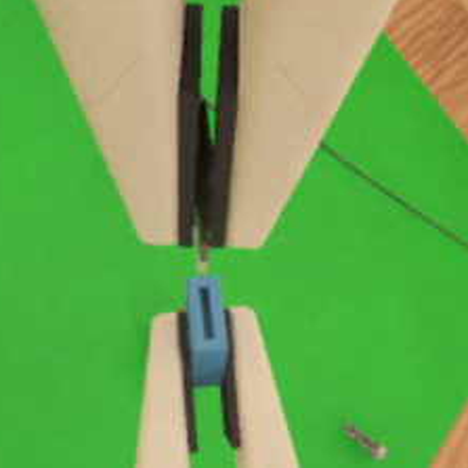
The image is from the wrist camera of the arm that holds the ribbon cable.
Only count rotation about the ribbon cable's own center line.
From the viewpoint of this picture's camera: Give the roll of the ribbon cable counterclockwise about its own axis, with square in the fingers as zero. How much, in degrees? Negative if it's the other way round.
9
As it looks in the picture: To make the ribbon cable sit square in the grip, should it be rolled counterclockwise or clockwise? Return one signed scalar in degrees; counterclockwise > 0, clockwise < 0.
-9
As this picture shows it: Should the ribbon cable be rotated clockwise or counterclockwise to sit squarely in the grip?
Clockwise
